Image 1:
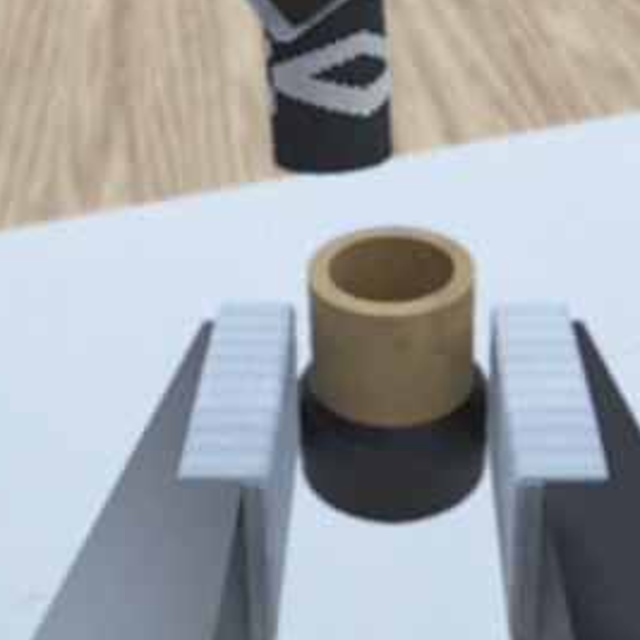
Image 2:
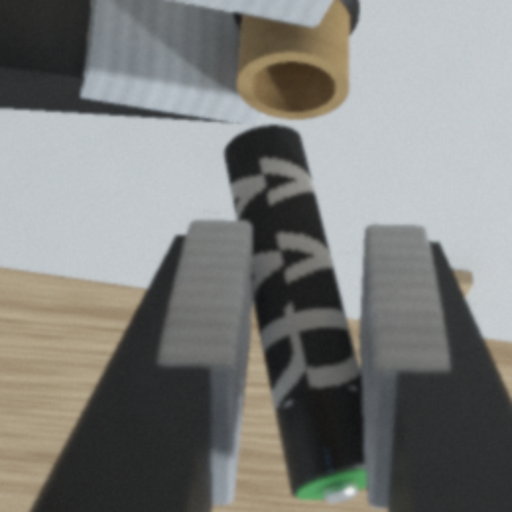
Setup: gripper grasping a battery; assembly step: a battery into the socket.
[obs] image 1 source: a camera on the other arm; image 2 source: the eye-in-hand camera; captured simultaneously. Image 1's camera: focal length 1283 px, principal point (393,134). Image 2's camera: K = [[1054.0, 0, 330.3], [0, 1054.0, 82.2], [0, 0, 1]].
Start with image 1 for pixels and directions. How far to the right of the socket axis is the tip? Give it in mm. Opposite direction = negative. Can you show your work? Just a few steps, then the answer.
Tip at (333,162), socket at (391,267)
Gap along the axis ≈ 14.3 mm
Pushed straight in, it lands at (338,300)
Its miss has a component of 53.9 px left
Scale that way ≈ 10.63 px/mm
Offset = 53.9 / 10.63 = 5.1 mm
Final answer: -5.1
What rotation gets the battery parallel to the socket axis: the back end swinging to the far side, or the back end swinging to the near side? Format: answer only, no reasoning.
near side
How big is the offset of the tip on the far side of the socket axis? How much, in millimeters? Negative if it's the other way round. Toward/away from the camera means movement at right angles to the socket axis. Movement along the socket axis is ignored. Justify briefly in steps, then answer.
Image 1: tip at (333,162), socket at (391,267)
Image 2: tip at (262,144), socket at (293,87)
Let g be the gap along the axis, d the offset away from image 1's camera, and s the offset to the right in image 1
s ≈ -5.1 mm
In image 1 it looks 9.2 mm out along the axis: 0.85 g + 0.53 d + 0.01 s = 9.2
In image 2 it looks -3.7 mm across the axis (right is positive): 0.96 d - 0.29 s = -3.7
Solving: g = 14.2 mm, d = -5.4 mm
Final answer: -5.4
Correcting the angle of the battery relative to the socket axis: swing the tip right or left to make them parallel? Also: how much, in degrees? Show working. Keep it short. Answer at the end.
Tip at (333,162)
10 mm back along its center line: (325,48)
If it were straight, that would be at (330,55)
The difference has a component of 4.8 px left
At about 11.81 px/mm, that's 4.8 / 11.81 = 0.4 mm
Its back end leans asin(0.4 / 10) = 2° that way, so its tip points right
Final answer: 2° left
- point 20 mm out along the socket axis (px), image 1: (389,76)
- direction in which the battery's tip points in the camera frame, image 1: [0.06, 0.98, 0.21]
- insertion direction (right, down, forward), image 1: [0.01, 0.90, 0.44]
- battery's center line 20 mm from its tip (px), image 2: (293,283)
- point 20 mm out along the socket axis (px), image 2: (288,208)
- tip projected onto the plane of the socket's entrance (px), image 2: (267,59)
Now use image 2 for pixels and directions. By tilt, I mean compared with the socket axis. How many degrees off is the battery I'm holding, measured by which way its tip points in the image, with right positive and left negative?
-14°
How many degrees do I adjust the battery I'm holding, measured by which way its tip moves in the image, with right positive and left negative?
14°
